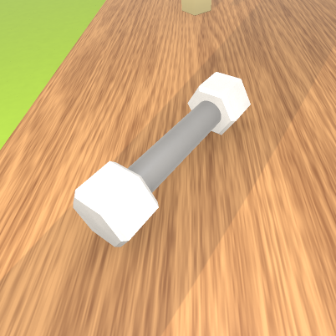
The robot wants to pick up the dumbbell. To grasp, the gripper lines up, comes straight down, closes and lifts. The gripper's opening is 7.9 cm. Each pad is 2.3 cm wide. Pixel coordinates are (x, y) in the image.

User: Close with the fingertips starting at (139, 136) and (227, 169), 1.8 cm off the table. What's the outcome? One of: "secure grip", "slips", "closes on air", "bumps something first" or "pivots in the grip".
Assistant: secure grip
